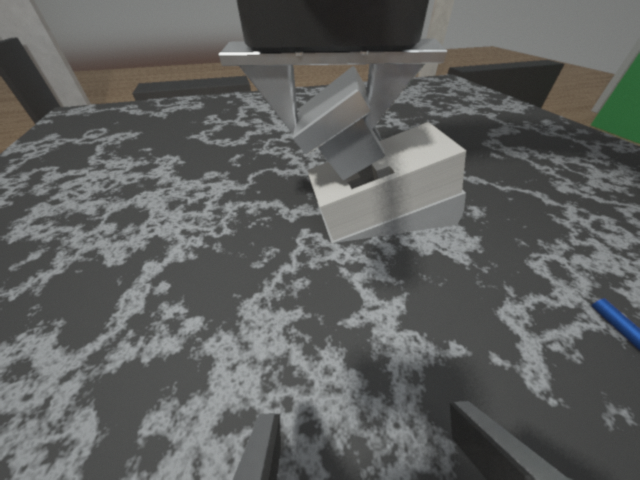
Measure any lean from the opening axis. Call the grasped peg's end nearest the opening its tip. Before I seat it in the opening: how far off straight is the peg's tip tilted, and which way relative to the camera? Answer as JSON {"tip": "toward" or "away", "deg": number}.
{"tip": "toward", "deg": 2.6}
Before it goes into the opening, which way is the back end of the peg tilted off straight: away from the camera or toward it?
The back end is tilted 2.6° away from the camera.
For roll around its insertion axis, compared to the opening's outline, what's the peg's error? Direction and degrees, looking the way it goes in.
Clockwise 13.8°
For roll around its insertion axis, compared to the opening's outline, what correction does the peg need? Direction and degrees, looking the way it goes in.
Counterclockwise 13.8°
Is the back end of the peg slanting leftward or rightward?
It slants leftward.
